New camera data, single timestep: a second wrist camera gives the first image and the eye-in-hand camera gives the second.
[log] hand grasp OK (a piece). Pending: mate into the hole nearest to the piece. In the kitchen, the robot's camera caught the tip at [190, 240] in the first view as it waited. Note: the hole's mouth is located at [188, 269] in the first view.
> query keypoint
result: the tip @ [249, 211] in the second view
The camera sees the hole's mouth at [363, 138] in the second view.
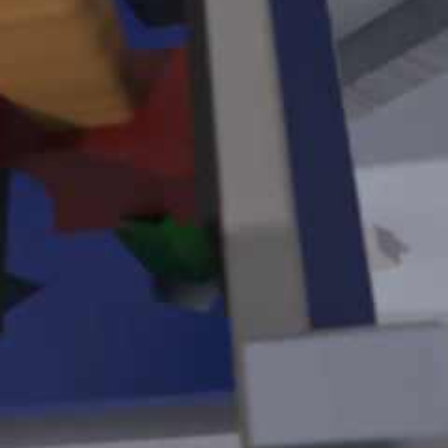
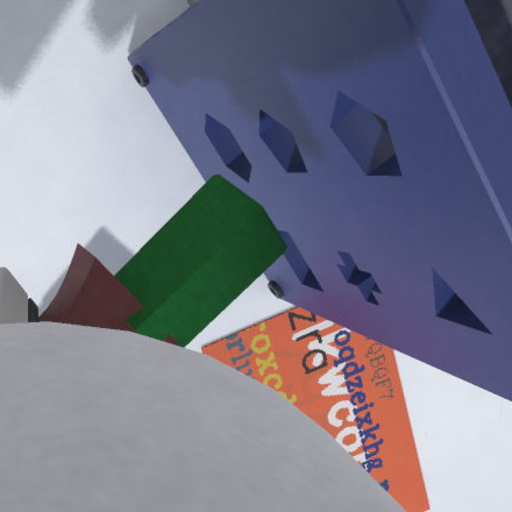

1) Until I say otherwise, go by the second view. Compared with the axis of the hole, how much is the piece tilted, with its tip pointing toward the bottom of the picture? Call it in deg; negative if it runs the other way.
-7

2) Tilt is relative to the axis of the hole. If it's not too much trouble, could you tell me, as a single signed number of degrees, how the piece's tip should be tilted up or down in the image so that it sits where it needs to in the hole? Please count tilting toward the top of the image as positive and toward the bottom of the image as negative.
-7°

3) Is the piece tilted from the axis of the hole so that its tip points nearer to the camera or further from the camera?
nearer

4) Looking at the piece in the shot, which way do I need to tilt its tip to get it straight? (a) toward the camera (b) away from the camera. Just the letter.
b

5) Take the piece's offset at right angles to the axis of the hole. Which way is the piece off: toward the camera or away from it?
Toward the camera, 4.0 mm.

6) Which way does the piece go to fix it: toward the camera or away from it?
Away from the camera, 4.0 mm.

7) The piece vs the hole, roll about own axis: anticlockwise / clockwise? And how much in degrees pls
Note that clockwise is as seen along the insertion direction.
clockwise, 5°

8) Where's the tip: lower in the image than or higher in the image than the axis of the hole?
higher

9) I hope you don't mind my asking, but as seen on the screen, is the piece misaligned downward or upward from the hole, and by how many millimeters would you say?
Upward, 1.6 mm
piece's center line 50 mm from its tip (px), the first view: [67, 70]
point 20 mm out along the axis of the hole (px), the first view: [169, 219]
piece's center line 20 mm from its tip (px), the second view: [145, 313]
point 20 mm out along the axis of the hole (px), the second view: [245, 228]
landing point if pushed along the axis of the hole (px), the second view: [368, 120]
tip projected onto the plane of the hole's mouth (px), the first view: [206, 287]
